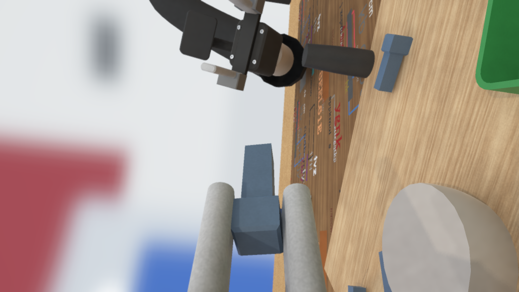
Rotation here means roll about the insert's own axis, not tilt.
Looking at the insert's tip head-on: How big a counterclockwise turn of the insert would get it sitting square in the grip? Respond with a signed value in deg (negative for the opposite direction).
8
